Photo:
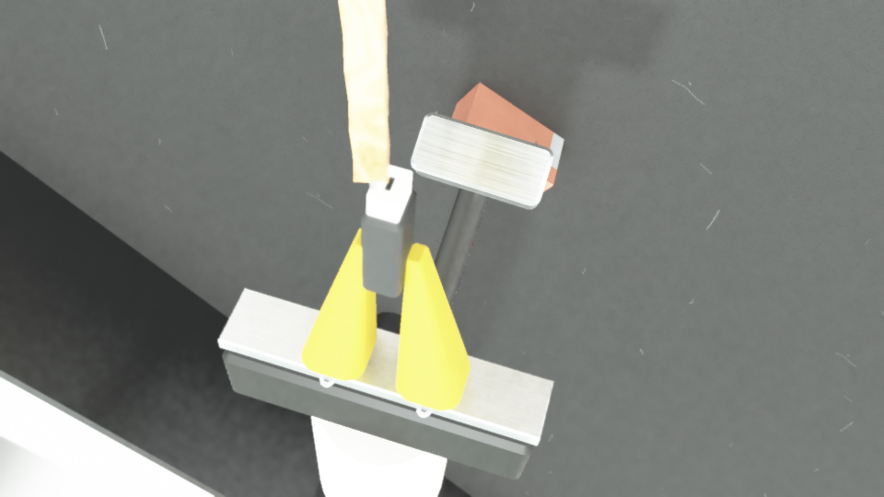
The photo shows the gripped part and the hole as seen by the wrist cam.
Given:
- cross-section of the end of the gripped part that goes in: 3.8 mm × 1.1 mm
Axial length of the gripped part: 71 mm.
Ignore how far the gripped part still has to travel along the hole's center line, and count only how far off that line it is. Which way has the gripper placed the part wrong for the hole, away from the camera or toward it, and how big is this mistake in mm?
Toward the camera, 19.1 mm.

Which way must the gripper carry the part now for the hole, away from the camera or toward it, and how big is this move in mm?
Away from the camera, 19.1 mm.

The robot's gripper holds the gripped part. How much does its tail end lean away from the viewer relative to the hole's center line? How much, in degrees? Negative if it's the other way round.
0

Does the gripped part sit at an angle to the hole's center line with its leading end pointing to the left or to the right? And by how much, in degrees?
Right, 2°

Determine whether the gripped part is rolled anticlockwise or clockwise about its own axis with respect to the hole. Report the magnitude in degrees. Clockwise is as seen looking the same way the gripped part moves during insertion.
Anticlockwise, 17°

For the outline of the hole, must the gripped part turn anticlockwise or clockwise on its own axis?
Clockwise
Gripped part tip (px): (373, 182)
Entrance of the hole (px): (389, 183)
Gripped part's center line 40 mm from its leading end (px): (364, 26)
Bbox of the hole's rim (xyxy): [383, 176, 396, 191]
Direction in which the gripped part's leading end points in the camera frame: [-0.04, 0.55, 0.83]
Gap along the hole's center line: 24.7 mm
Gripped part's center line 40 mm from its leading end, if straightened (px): (373, 26)
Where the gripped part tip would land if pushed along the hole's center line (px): (372, 251)
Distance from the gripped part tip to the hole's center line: 19.4 mm
